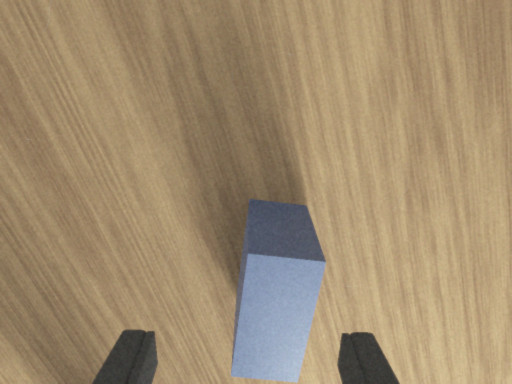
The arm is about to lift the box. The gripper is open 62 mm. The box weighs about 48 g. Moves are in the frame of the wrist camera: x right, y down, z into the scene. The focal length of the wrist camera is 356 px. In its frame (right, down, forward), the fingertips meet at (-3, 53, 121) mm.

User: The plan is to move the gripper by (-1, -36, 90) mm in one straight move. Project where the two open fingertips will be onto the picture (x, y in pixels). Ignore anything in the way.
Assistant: (198, 219) and (302, 220)

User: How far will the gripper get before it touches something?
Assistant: About 51 mm
